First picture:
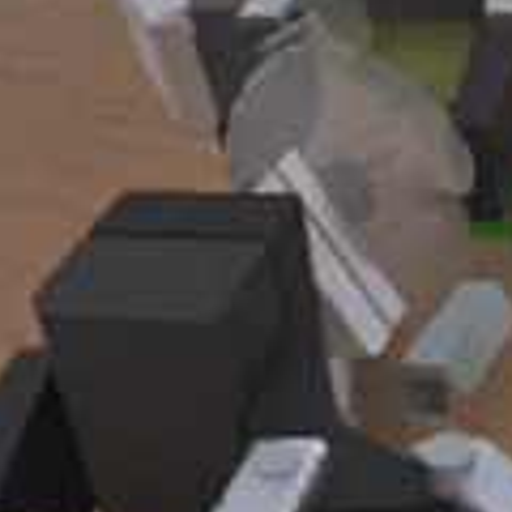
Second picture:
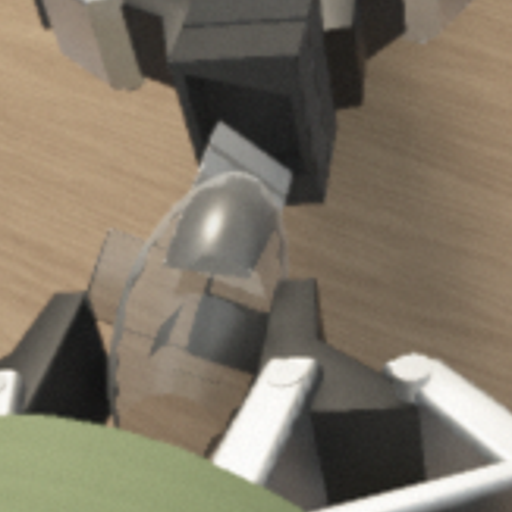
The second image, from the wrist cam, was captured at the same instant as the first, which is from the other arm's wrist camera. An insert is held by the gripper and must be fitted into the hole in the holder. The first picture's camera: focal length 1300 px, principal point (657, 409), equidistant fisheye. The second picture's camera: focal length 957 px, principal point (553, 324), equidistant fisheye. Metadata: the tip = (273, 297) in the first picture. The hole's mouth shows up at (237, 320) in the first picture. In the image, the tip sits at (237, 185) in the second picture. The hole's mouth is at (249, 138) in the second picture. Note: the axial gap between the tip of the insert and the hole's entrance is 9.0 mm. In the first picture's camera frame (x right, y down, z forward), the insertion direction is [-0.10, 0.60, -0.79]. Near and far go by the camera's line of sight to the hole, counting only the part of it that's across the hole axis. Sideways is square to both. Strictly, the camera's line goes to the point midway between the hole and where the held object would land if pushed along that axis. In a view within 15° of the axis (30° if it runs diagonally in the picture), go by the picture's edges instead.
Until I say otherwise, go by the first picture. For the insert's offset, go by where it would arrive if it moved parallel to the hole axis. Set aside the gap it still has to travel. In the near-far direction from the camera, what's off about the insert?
It's too far from the camera.

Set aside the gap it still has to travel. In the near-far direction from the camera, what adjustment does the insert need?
Move it nearer the camera.

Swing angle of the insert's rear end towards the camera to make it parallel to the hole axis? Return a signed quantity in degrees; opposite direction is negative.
-2

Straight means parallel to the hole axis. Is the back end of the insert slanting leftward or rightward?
It slants rightward.

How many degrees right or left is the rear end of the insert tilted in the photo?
2° right.

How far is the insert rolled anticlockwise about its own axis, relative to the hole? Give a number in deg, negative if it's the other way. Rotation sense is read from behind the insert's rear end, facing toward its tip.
-29

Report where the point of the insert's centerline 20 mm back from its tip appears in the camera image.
(330, 218)

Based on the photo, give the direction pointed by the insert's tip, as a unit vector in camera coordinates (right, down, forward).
[-0.16, 0.60, -0.78]

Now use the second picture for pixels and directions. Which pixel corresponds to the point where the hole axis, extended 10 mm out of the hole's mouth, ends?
(239, 178)

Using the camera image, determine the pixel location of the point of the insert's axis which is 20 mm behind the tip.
(210, 276)

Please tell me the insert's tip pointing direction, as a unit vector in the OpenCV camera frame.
[0.01, -0.80, 0.60]

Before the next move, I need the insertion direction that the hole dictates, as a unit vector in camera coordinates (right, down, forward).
[-0.05, -0.80, 0.60]

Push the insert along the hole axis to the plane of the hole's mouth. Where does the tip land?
(246, 149)

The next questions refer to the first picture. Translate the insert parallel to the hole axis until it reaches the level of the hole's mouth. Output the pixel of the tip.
(248, 338)

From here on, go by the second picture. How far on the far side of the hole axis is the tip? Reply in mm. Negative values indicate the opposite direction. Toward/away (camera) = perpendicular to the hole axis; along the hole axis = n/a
2.6

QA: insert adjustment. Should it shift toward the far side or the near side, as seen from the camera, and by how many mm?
Near side, 2.6 mm
